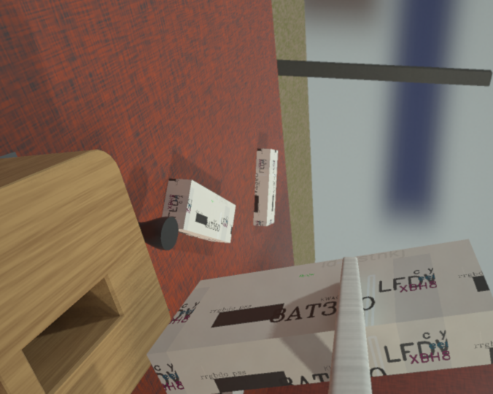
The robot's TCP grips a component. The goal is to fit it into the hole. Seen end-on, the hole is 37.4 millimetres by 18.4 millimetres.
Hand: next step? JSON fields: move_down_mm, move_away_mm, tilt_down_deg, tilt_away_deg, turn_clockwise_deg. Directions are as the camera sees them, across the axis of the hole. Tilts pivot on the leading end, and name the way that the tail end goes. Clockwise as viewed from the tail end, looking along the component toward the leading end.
{"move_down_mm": -2.1, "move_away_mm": 0.8, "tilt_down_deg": 5, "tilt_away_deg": 4, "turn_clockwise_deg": 0}

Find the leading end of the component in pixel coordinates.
[186, 333]

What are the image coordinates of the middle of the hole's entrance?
[80, 330]

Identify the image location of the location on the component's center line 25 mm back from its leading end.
[257, 323]

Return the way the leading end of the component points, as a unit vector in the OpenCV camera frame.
[-0.97, 0.17, 0.15]

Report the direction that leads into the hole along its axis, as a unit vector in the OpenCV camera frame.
[-0.99, 0.07, 0.12]

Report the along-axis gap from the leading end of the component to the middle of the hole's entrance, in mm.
39.9
